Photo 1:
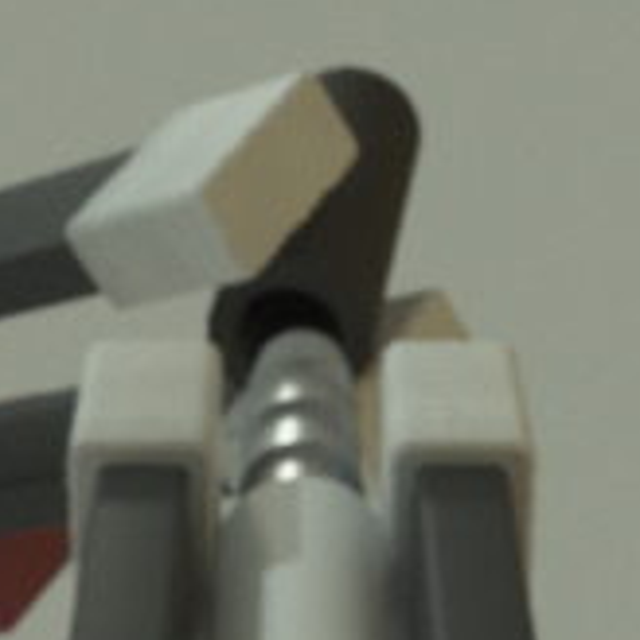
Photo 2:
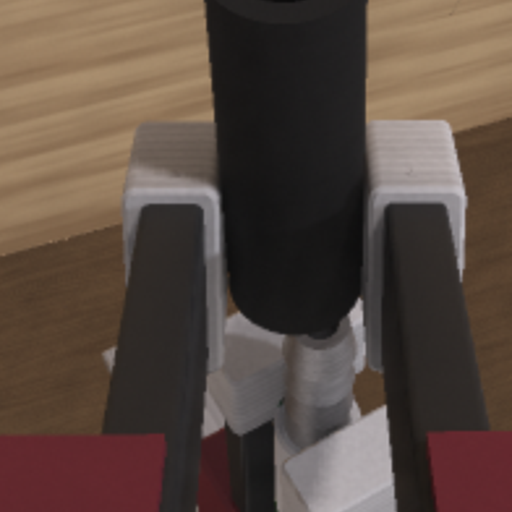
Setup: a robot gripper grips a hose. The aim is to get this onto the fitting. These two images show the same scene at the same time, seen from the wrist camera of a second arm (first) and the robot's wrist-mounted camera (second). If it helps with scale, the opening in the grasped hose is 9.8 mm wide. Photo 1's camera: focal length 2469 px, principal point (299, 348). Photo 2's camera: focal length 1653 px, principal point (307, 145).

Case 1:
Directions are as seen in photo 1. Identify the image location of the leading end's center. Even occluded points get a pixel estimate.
(288, 336)

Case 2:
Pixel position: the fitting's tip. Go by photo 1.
(301, 372)

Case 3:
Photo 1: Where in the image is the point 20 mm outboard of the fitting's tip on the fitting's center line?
(301, 279)

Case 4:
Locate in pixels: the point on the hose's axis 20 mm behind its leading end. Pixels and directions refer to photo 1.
(317, 243)

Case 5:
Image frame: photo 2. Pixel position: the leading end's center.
(295, 281)

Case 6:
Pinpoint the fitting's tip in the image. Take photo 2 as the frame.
(320, 322)

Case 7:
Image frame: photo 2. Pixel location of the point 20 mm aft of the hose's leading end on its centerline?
(291, 166)

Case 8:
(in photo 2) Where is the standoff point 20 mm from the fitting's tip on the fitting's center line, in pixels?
(321, 241)

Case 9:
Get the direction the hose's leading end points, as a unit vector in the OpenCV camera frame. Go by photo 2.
[0.02, 0.65, 0.76]

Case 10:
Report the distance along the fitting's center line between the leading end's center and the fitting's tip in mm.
16.3 mm

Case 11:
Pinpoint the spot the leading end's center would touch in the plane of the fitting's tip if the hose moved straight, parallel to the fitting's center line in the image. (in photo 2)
(296, 344)

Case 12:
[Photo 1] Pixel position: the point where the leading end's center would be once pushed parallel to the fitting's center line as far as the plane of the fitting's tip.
(288, 416)

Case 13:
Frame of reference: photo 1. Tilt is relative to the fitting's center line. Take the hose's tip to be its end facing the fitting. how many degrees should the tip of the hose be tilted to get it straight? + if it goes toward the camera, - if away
+3°

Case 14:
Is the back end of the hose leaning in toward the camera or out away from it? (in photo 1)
toward

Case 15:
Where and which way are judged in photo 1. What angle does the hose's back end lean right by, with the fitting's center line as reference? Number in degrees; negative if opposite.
8

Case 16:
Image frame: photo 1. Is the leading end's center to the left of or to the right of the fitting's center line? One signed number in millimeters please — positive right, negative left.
-1.1

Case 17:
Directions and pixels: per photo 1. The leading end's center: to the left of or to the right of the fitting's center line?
Left

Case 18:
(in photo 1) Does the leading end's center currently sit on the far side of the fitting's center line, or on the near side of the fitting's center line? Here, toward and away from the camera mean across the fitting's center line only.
Far side

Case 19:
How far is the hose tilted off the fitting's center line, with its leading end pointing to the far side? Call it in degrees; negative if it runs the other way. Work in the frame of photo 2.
-8

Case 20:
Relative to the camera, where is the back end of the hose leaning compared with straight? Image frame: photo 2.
Away from the camera

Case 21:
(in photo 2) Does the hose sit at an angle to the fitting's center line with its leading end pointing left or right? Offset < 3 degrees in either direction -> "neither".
neither
